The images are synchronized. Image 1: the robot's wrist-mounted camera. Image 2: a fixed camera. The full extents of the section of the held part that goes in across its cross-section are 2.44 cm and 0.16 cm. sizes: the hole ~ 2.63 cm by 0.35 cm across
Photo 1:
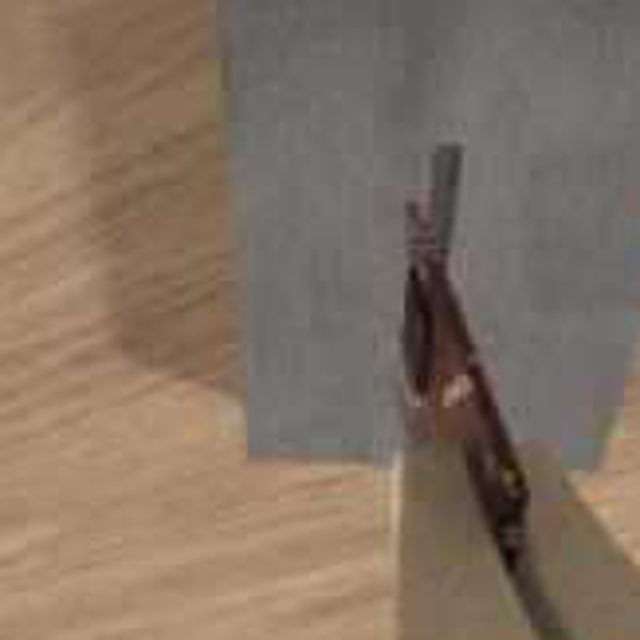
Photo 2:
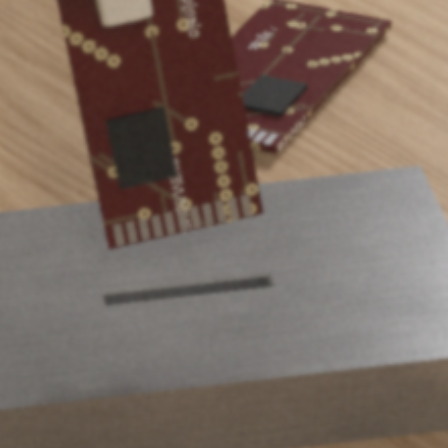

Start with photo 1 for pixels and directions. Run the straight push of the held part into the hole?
No. Swing the held part's rear end 7° to the left and 7° away from the viewer, pivoting on its tip. Shift the held part 4.6 mm to the right and 1.5 mm away from the viewer. Then push it straight in.
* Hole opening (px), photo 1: (438, 238)
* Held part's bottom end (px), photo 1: (405, 294)
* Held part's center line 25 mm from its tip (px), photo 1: (440, 414)
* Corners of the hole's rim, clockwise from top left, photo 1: (433, 147), (462, 147), (441, 316), (417, 316)
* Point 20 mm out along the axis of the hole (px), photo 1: (446, 334)
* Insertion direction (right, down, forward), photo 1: [0.09, -0.71, 0.70]
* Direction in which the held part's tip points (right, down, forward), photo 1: [-0.01, -0.61, 0.79]
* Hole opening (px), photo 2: (187, 289)
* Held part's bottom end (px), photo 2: (185, 230)
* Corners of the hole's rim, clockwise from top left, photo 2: (102, 292), (267, 274), (271, 285), (106, 304)
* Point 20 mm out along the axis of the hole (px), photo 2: (184, 178)
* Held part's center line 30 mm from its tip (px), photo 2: (151, 52)
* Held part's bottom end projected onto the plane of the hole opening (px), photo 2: (187, 305)
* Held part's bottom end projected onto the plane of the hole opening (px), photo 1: (402, 232)
